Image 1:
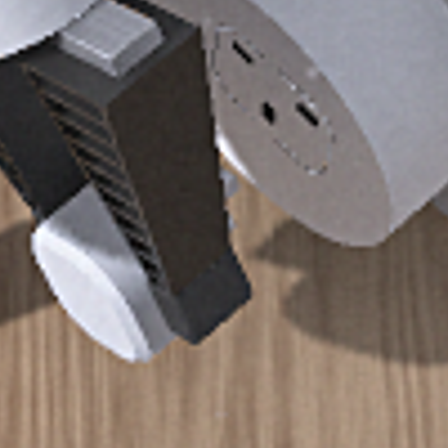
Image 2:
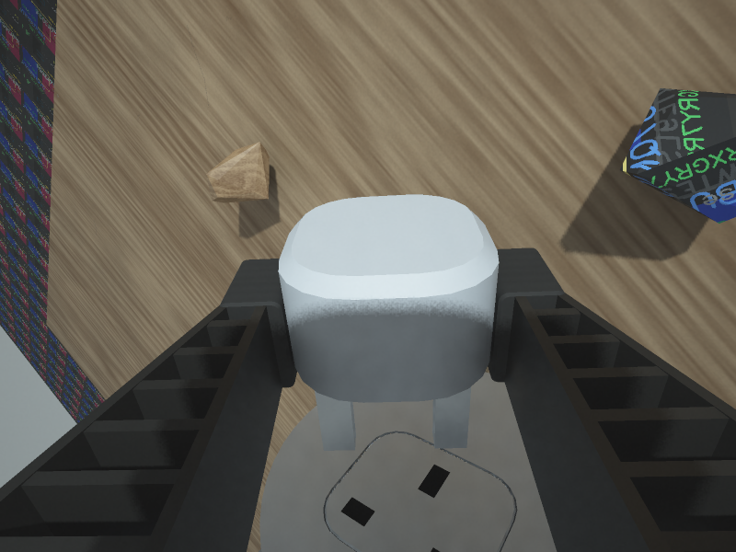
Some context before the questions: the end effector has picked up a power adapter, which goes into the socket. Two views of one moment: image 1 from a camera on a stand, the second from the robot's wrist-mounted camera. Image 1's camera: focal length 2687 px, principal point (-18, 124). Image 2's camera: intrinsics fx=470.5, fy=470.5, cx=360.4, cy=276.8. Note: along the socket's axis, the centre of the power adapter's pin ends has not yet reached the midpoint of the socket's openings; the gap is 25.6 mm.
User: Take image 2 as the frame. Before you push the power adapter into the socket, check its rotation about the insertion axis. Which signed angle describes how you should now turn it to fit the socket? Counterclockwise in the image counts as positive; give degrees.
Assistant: -34.0°

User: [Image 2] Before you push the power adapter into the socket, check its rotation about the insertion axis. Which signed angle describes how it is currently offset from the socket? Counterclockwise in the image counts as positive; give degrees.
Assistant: +34.0°

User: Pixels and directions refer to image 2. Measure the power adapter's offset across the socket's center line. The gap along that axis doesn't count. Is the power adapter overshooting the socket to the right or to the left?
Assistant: left

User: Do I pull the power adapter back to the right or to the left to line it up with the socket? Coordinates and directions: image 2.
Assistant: right

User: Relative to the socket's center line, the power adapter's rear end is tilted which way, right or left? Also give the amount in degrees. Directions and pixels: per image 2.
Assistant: 0.1° left

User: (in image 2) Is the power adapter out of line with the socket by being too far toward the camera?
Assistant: No

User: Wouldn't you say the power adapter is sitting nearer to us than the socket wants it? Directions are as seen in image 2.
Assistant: No
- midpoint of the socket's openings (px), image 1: (271, 100)
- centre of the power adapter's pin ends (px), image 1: (216, 189)
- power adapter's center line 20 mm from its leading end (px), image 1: (155, 241)
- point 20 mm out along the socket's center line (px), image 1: (211, 150)
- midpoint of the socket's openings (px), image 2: (419, 503)
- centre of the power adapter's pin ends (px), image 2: (393, 408)
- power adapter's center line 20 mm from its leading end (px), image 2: (390, 335)
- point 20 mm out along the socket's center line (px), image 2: (419, 446)
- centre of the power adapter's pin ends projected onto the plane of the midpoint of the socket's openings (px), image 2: (396, 483)
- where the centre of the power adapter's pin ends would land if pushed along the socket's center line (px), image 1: (292, 124)

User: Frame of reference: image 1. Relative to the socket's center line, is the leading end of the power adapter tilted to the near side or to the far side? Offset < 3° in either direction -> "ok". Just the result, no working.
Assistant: ok
